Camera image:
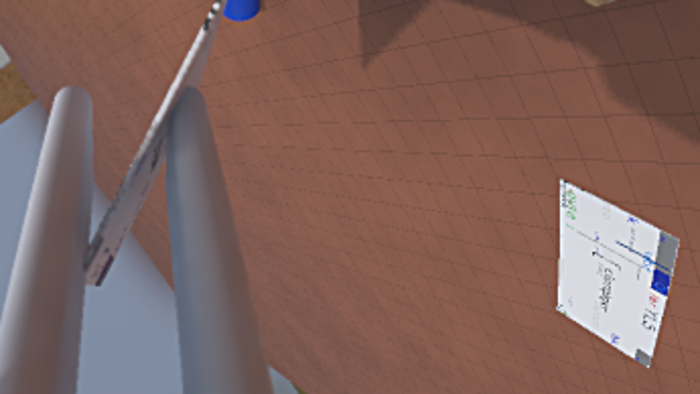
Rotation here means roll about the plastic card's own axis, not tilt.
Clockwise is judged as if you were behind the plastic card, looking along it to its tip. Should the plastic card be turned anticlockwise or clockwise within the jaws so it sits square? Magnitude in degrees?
27.1° anticlockwise

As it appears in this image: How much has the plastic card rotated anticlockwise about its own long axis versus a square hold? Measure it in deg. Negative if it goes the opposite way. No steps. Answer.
-27.1

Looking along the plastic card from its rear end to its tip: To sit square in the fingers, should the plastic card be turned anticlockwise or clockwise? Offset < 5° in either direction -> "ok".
Anticlockwise
